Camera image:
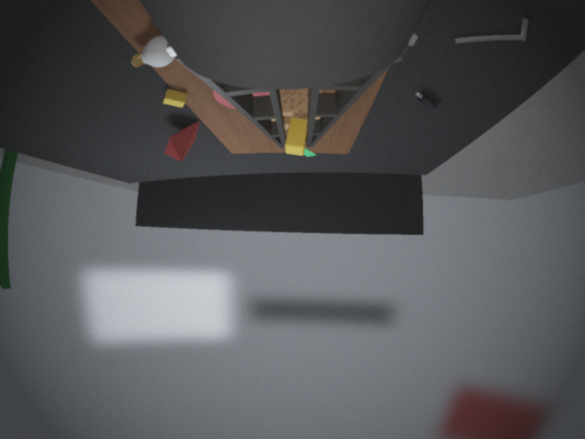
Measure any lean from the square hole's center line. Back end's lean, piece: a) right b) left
b

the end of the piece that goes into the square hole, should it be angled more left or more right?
left

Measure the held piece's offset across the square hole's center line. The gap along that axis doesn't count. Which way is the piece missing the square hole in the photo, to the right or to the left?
It's missing it to the right.

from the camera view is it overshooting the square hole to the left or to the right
to the right

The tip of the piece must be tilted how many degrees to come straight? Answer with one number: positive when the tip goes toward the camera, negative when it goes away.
+7°

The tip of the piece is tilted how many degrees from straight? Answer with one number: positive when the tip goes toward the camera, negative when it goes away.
-7°

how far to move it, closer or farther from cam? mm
farther, 2.9 mm

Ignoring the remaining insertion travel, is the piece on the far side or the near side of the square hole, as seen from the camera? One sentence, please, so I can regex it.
It is on the near side.
